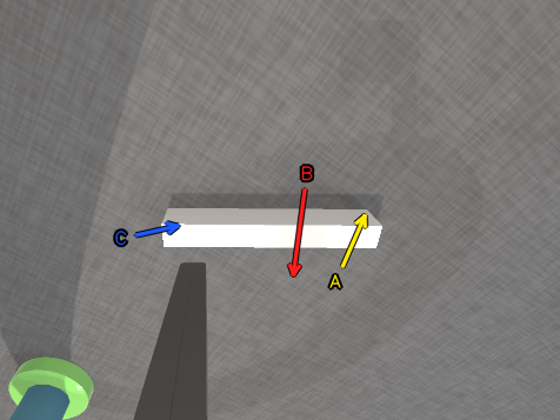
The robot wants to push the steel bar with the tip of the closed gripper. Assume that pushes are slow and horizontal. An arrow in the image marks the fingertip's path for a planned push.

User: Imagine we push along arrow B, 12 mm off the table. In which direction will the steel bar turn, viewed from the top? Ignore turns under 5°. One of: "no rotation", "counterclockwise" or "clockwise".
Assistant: clockwise
